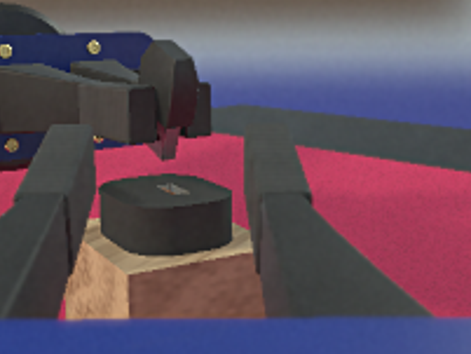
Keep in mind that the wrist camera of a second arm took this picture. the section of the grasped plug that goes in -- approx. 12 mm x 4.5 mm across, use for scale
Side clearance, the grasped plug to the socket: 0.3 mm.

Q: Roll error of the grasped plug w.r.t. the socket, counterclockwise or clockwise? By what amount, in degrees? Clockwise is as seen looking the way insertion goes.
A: counterclockwise, 4°
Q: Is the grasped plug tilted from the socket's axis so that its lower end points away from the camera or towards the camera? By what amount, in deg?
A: away, 20°
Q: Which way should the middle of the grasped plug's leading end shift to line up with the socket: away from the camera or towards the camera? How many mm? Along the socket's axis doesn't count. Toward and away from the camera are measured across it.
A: Hard to tell from this view: probably between 12.0 mm towards and 1.0 mm away. A closer look or another angle would help.
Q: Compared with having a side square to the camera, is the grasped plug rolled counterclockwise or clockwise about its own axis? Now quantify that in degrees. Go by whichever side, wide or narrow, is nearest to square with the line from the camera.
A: counterclockwise, 31°
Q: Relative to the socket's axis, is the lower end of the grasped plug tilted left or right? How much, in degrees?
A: left, 8°
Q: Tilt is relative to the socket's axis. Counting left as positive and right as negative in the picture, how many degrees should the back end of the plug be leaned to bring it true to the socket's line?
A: 8°
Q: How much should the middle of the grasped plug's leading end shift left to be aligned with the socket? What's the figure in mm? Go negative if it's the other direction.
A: -3.7
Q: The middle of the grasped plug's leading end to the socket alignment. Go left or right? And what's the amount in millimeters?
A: right, 3.7 mm
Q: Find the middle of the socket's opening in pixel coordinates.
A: [172, 189]
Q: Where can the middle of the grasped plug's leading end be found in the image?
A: [158, 149]
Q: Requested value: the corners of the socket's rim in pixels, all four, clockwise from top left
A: [155, 186], [171, 183], [191, 192], [174, 194]
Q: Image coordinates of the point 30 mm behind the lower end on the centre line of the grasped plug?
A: [172, 52]
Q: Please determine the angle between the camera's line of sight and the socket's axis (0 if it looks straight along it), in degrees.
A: 77°
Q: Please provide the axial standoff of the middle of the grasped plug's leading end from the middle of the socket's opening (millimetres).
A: 11.1 mm
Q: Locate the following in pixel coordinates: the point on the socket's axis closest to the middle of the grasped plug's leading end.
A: [171, 150]
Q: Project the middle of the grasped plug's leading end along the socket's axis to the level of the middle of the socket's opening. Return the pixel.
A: [159, 188]
